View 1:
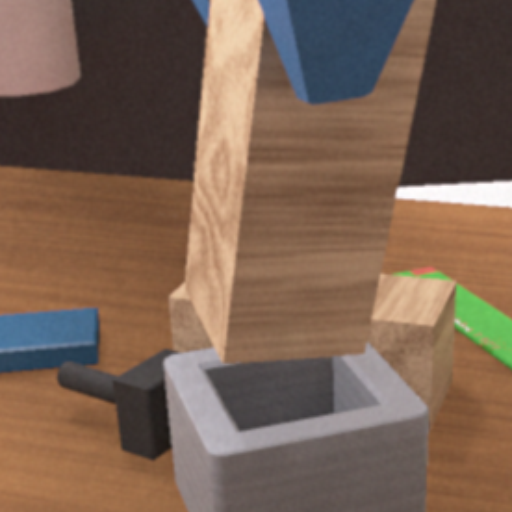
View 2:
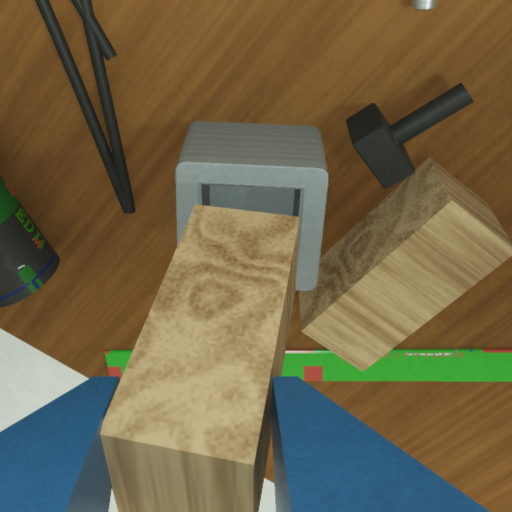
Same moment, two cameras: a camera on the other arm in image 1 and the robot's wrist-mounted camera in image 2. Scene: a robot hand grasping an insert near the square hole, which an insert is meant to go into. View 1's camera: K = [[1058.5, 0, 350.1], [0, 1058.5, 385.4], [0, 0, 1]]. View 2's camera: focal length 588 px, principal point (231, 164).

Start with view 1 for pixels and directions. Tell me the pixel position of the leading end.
(272, 320)

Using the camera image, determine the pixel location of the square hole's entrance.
(290, 382)

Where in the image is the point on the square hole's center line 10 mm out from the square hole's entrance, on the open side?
(288, 334)

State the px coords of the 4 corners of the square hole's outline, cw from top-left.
(203, 364), (332, 342), (383, 401), (240, 428)

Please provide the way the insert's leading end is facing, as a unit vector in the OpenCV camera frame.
[-0.16, 0.83, 0.54]

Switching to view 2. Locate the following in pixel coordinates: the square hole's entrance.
(249, 230)

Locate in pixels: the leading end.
(246, 249)

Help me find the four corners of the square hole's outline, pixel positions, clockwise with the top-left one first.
(201, 186), (300, 191), (294, 271), (201, 266)

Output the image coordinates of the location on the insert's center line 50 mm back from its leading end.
(197, 427)

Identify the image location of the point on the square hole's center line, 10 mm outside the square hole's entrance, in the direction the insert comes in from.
(247, 251)

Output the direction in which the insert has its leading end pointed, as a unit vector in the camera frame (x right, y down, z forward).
[0.21, -0.56, 0.80]

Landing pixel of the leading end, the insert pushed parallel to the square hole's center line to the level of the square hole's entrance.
(248, 221)

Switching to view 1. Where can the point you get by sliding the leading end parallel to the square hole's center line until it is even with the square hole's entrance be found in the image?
(275, 385)

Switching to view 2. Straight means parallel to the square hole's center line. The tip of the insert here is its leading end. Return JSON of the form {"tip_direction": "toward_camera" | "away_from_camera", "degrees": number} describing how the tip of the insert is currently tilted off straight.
{"tip_direction": "toward_camera", "degrees": 7.6}

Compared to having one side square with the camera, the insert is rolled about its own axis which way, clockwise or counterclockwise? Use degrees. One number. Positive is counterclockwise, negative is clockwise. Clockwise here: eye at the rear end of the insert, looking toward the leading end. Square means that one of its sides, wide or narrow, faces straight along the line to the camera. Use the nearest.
+11.8

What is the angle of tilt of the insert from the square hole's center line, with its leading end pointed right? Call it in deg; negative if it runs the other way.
+8.2

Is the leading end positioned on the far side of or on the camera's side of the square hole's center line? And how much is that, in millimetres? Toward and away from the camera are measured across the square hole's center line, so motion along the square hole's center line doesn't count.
camera's side, 3.0 mm

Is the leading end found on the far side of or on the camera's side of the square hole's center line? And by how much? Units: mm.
camera's side, 3.0 mm

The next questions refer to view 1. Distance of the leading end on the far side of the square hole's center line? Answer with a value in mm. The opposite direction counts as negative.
-1.1

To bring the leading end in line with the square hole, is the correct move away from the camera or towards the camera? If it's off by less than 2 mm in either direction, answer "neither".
neither
